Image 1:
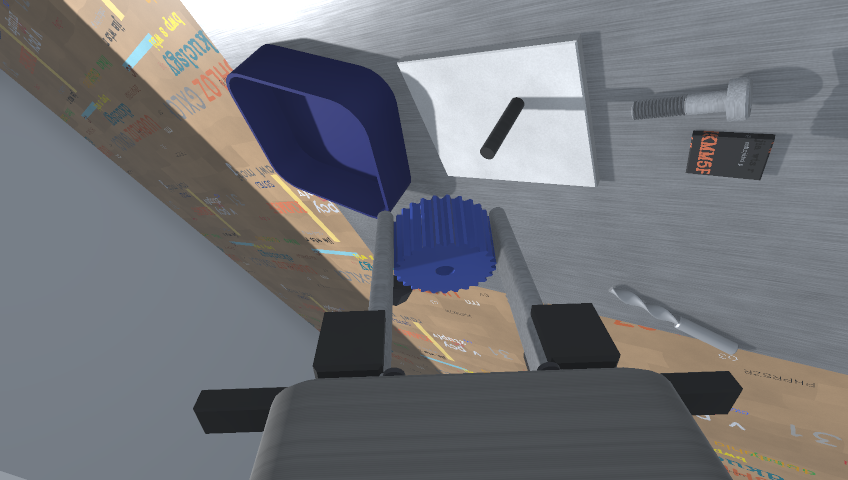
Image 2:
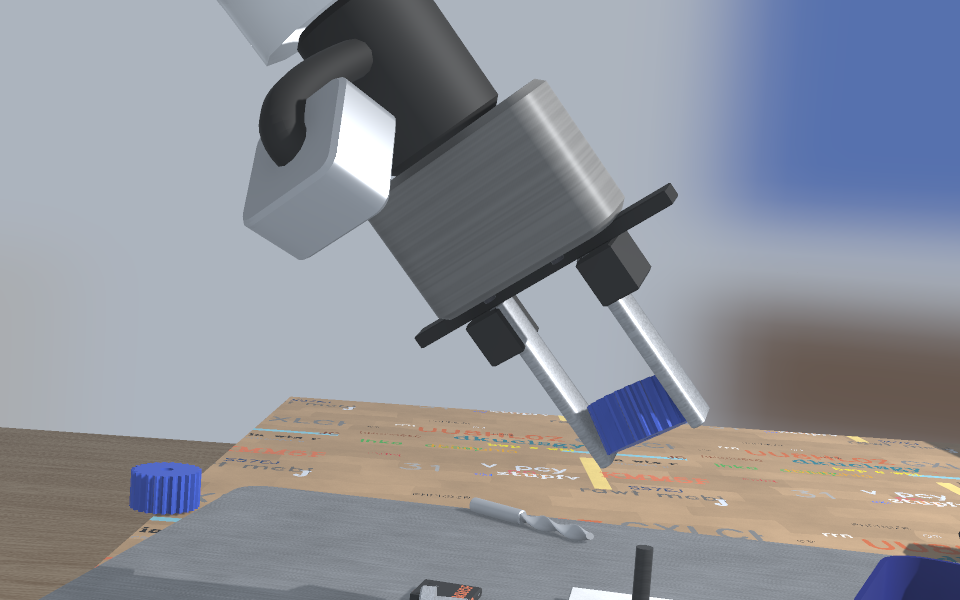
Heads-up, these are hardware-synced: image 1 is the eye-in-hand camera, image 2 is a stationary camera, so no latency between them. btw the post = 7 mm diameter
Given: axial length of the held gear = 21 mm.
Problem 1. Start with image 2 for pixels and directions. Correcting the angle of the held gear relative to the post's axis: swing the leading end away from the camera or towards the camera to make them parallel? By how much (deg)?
away, 11.8°
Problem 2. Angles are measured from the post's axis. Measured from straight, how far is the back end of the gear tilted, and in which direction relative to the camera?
11.8°, away from the camera
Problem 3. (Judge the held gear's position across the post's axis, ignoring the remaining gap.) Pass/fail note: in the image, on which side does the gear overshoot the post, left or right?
Left
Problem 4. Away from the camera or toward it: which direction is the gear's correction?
Away from the camera.
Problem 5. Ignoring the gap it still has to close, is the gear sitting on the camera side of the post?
Yes
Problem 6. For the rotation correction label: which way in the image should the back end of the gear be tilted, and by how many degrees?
Right, 28.7°
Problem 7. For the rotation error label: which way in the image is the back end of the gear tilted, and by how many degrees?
Left, 28.7°
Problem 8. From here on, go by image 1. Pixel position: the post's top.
(487, 153)
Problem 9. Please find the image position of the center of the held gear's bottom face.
(441, 225)
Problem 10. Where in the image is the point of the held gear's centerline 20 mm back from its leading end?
(444, 268)
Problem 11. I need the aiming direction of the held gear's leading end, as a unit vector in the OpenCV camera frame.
[-0.03, -0.83, 0.55]
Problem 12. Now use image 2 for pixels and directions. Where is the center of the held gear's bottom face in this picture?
(651, 436)
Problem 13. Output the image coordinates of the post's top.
(644, 547)
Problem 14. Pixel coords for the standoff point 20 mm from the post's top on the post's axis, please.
(648, 498)
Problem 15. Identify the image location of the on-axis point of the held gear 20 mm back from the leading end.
(631, 390)
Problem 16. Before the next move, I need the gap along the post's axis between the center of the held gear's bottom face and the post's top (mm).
45 mm
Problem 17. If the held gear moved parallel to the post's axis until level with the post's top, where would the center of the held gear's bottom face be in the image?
(642, 548)
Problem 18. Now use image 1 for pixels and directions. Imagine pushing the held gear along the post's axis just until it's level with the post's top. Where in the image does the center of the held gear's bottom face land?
(487, 149)
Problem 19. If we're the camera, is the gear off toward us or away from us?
toward us
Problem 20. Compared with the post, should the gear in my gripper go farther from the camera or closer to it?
It should go farther from the camera.
